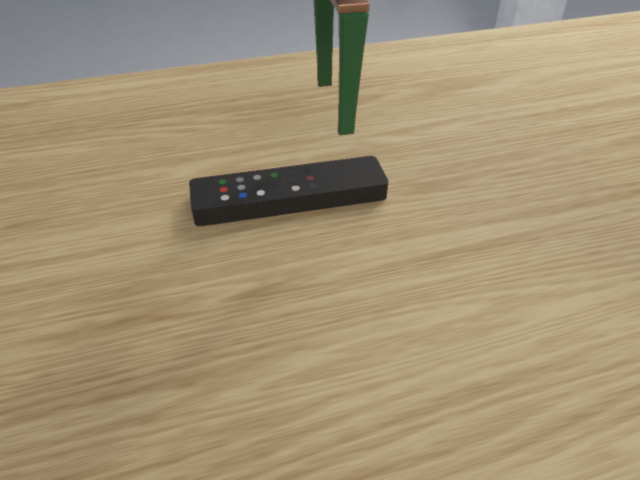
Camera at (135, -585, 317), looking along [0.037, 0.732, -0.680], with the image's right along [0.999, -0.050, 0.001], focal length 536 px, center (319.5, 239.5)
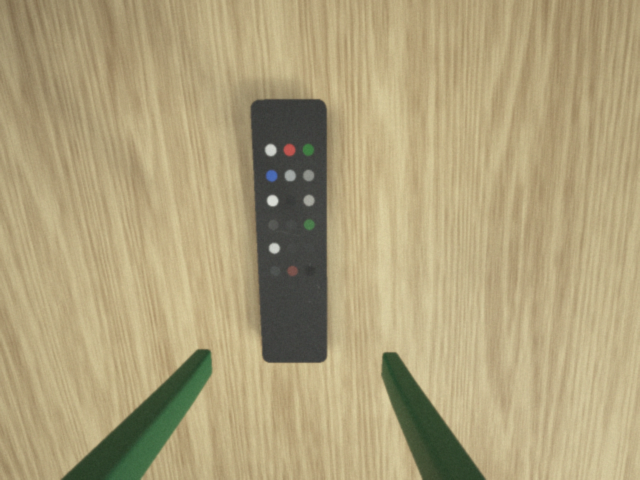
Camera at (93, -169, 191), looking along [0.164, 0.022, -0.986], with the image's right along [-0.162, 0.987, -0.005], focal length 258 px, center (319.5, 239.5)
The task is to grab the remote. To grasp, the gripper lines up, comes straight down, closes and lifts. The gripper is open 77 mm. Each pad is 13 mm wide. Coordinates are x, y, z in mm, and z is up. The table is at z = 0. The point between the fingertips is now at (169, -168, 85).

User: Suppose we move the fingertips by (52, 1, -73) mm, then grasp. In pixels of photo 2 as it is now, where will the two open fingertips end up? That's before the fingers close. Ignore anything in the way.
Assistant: (246, 362) and (346, 364)

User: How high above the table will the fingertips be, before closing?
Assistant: 12 mm

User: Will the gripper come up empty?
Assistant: Yes

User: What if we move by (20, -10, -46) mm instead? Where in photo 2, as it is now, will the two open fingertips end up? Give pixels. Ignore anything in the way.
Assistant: (223, 342) and (343, 344)

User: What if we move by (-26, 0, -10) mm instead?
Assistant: (225, 299) and (388, 302)
